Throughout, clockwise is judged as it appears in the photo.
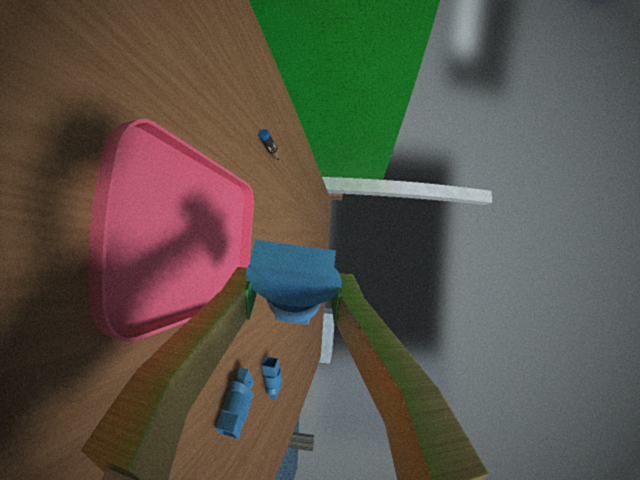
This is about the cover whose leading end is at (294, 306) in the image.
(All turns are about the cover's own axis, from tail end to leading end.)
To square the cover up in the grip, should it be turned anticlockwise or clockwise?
anticlockwise

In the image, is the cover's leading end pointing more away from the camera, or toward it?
away
